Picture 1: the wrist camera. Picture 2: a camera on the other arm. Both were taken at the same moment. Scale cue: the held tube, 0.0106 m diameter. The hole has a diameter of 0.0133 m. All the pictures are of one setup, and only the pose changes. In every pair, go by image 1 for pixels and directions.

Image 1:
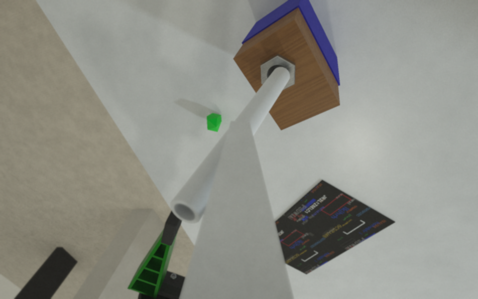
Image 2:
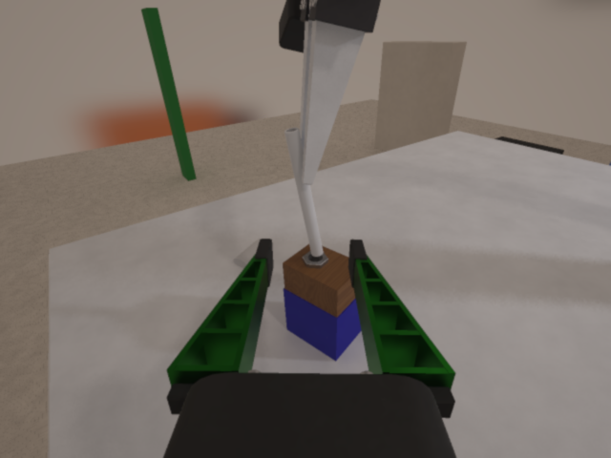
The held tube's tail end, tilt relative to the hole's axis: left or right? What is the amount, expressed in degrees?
Left, 9 degrees
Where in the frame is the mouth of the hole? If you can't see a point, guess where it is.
(277, 75)
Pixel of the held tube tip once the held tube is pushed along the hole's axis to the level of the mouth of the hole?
(281, 73)

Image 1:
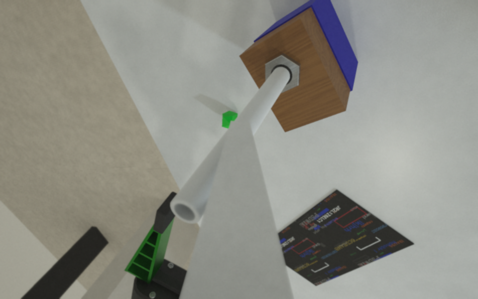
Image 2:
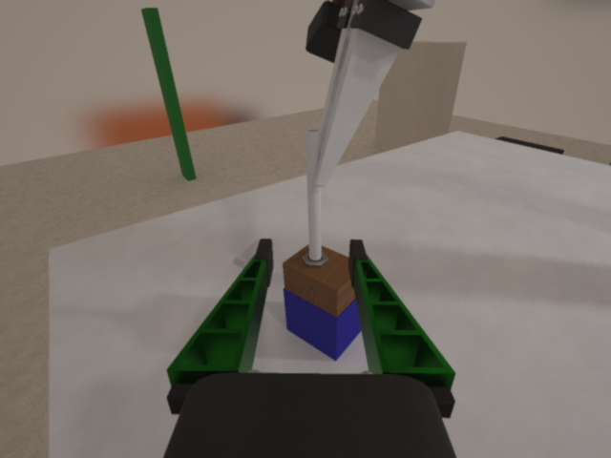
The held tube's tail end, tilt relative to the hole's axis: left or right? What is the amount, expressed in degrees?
0 degrees
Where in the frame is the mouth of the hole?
(281, 75)
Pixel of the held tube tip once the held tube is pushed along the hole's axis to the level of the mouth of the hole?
(281, 75)

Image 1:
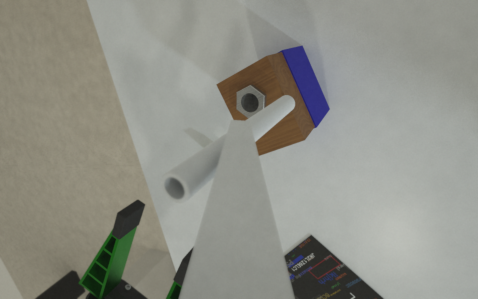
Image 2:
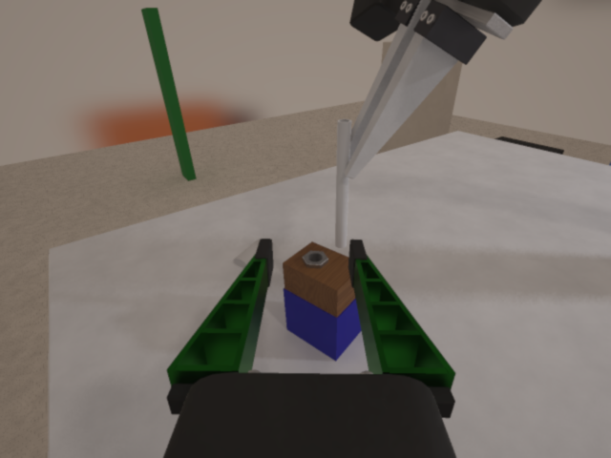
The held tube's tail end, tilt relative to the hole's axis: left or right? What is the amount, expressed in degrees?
0 degrees
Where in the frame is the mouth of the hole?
(249, 102)
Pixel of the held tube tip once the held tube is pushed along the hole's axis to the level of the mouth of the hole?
(288, 102)

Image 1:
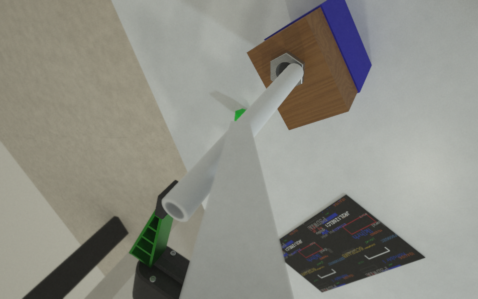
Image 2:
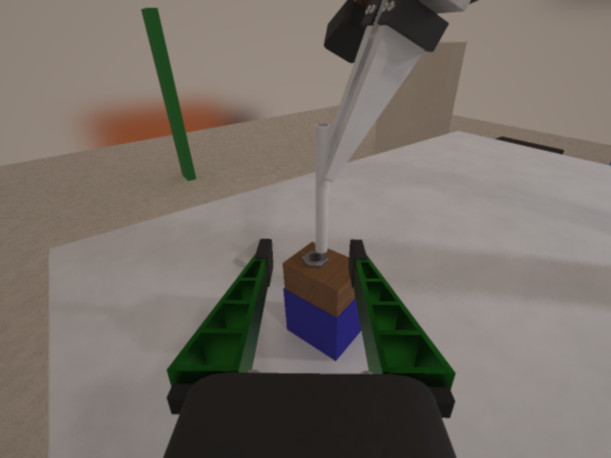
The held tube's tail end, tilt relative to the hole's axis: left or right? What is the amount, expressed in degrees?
0 degrees
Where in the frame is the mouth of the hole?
(285, 72)
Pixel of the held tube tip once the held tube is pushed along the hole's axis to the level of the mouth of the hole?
(297, 69)

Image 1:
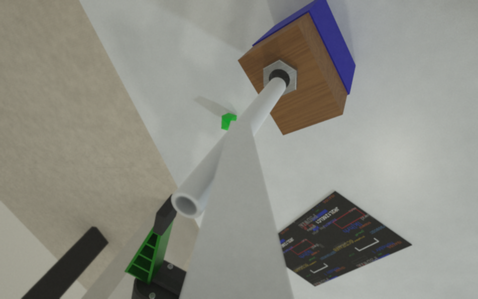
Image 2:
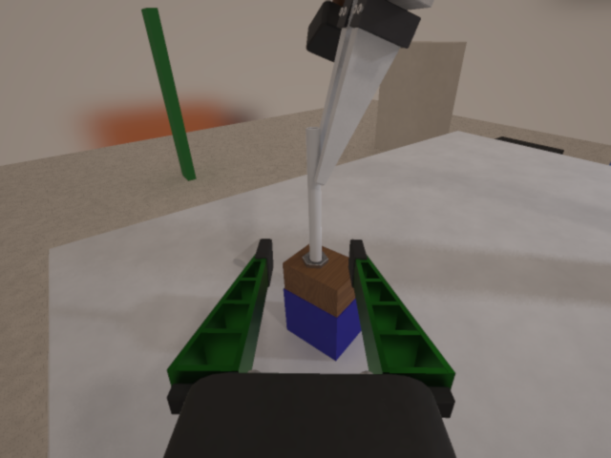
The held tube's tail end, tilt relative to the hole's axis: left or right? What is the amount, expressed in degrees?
Right, 1 degree
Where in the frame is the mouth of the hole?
(279, 79)
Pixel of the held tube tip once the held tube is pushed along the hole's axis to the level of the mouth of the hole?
(277, 85)
